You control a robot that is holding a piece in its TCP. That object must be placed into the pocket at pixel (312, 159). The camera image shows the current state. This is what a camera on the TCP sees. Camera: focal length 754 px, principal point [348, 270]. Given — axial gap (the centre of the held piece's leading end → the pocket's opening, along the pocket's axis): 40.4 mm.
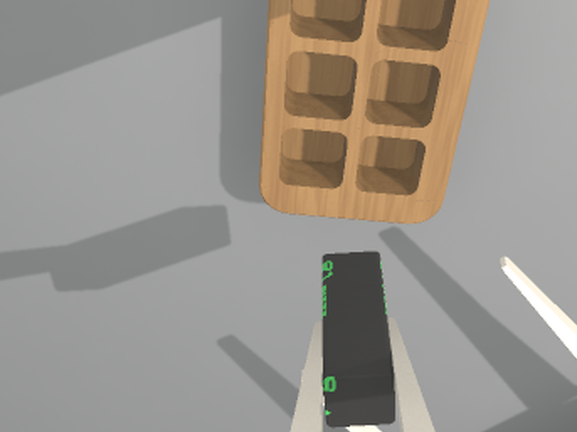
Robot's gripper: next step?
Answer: Swing the piece's tail end 3° to the far side, pivoting on its tip. Turn it 10° clockwise, as seen from its tail end. Shift the piece 12 mm left and 16 mm to the near side. Then push it straight in.
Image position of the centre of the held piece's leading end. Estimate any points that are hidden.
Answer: [352, 275]
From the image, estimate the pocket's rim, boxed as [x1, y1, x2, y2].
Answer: [278, 126, 349, 189]
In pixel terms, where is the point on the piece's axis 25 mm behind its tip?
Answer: [355, 330]
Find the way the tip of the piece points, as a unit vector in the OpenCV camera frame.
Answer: [-0.03, -0.58, 0.81]
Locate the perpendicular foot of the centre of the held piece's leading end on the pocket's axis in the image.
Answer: [310, 232]
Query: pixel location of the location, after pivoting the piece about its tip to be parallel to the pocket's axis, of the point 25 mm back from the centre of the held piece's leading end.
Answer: [354, 334]
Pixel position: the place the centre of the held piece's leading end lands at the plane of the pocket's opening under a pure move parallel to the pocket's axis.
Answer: [349, 200]
